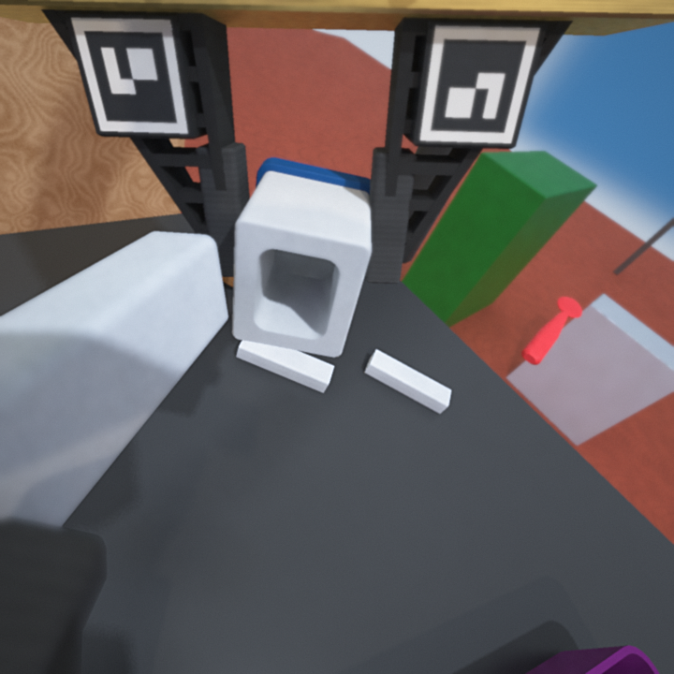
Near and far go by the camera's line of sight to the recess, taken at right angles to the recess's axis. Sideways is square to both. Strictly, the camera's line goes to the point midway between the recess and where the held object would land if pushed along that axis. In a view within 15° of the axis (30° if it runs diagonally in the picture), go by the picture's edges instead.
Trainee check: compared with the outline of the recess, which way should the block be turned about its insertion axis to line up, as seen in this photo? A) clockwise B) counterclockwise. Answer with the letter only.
A
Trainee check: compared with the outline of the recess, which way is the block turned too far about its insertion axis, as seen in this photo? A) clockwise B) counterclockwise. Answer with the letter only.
B
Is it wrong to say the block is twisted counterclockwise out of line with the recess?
No
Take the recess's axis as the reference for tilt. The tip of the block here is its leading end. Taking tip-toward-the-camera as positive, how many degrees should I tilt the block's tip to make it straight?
3.9 degrees
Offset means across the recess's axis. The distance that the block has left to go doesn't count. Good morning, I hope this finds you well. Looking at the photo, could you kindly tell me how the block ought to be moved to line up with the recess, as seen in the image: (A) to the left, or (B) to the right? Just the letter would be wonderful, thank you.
B
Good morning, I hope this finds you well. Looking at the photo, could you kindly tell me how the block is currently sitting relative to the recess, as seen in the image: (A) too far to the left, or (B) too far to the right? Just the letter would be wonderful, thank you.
A
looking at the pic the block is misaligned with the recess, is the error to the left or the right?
to the left
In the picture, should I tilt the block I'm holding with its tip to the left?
Yes
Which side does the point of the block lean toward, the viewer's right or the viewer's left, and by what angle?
The viewer's right, 9.5°
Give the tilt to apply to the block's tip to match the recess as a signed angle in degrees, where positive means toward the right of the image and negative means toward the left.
-9.5°
